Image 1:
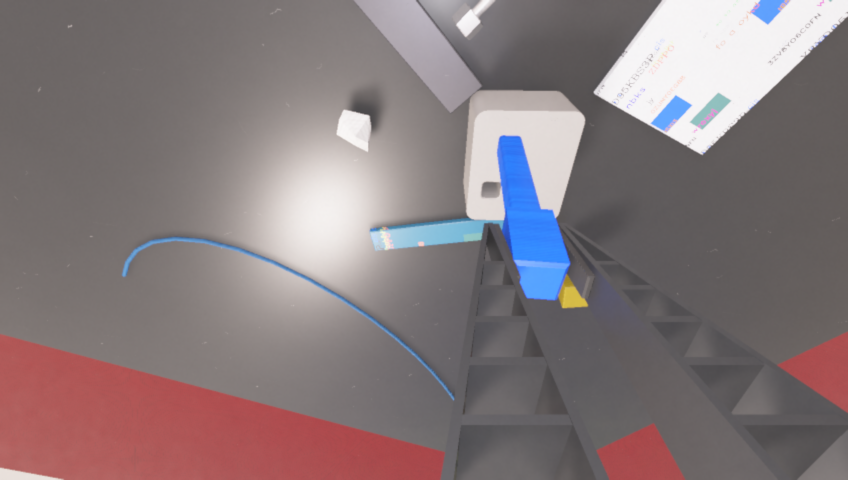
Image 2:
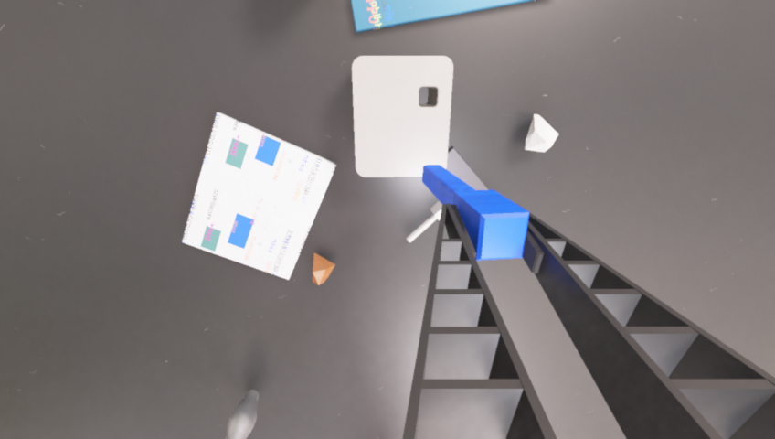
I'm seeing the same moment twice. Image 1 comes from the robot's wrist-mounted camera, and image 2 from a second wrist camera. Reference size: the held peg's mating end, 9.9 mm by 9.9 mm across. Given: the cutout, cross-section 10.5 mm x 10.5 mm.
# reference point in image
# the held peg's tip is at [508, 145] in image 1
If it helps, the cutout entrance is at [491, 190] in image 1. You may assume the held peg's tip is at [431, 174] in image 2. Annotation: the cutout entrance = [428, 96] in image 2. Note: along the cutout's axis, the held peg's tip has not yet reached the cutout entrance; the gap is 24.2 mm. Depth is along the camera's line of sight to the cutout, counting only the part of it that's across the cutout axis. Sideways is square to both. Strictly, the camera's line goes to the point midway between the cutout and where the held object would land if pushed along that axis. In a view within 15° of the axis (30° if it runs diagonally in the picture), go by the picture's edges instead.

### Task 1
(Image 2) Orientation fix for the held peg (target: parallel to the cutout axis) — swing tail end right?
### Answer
No
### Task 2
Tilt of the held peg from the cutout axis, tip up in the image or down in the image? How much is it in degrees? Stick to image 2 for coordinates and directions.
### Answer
2° down
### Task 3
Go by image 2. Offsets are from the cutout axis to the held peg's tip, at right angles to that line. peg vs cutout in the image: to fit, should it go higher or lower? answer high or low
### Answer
high
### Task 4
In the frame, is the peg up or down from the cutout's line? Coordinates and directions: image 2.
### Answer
It's down from the line in the frame.
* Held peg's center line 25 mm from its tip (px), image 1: [514, 174]
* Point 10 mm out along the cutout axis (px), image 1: [493, 199]
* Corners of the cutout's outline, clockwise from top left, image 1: [482, 182], [501, 182], [499, 198], [480, 198]
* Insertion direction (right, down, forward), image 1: [0.04, -0.60, 0.80]
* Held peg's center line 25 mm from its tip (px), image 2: [445, 186]
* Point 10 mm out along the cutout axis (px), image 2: [431, 97]
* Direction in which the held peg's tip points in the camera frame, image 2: [-0.11, -0.33, 0.94]
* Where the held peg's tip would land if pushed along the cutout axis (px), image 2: [424, 163]
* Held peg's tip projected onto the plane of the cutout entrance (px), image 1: [501, 126]
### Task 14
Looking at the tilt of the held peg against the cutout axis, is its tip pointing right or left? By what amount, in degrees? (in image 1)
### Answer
4° right
